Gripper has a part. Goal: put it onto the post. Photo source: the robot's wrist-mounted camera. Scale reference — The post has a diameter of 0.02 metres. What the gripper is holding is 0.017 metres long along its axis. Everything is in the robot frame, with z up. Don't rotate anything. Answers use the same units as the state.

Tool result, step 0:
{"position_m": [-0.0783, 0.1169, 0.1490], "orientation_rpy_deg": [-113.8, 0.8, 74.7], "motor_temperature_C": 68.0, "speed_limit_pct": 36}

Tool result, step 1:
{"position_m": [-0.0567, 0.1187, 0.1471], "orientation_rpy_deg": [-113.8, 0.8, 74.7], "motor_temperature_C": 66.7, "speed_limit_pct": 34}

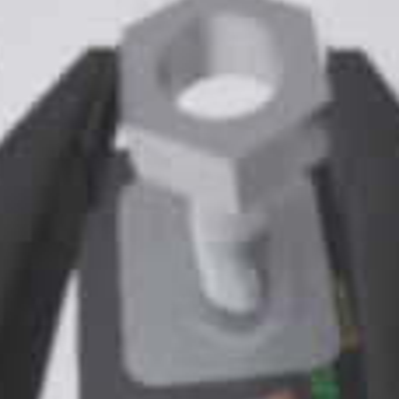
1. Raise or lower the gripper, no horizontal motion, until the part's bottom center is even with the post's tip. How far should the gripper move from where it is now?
[0.0000, 0.0000, -0.0585]
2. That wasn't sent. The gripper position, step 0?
[-0.0783, 0.1169, 0.1490]
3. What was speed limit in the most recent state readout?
34%
